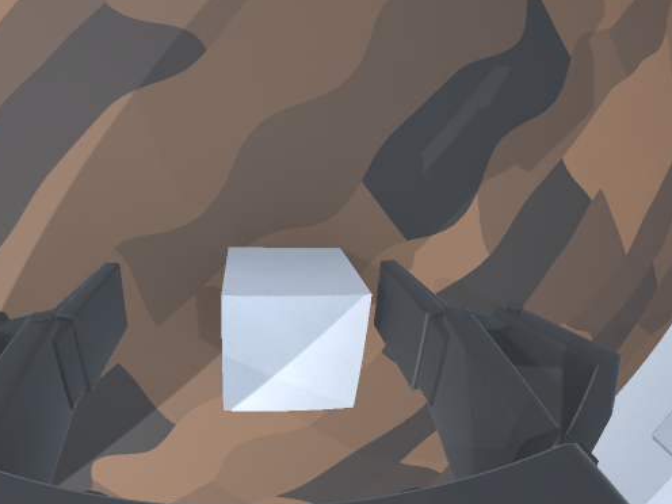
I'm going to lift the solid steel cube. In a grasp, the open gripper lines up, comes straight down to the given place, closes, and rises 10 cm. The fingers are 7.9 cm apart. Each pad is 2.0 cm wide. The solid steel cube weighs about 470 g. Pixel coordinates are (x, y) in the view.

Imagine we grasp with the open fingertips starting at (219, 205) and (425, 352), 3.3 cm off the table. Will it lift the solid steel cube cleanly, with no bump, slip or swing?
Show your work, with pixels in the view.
Way in: clear.
The fingers overlap it by 0.7 cm from their tips.
They meet a corner or a slope.
That's too steep for friction to hold.
Answer: No.
